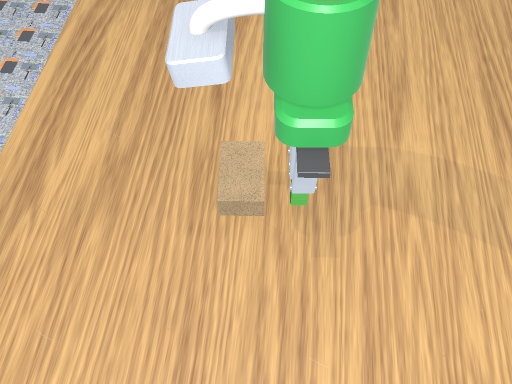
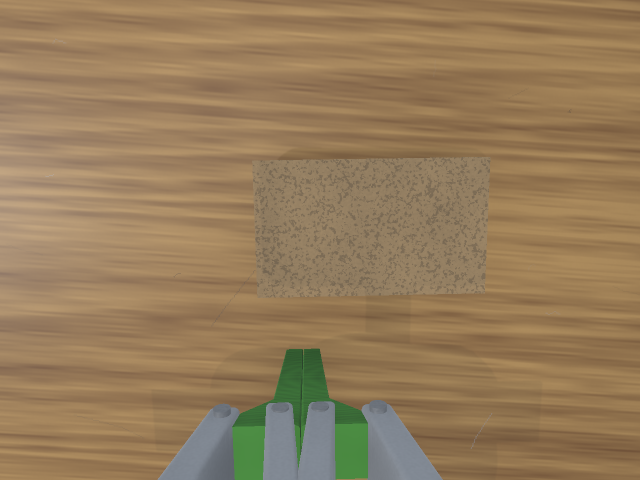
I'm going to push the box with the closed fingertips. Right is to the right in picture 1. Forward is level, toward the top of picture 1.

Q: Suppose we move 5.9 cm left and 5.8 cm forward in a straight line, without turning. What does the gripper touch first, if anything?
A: The box
